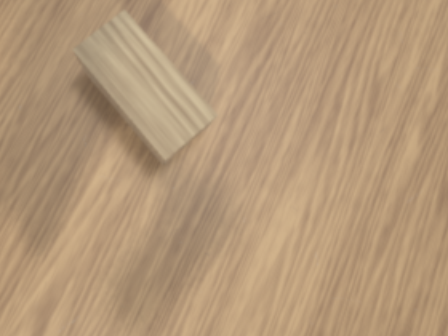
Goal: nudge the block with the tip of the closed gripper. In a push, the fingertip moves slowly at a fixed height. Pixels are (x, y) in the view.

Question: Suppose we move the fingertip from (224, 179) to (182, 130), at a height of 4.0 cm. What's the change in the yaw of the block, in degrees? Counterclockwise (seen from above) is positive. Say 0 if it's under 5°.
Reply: 0
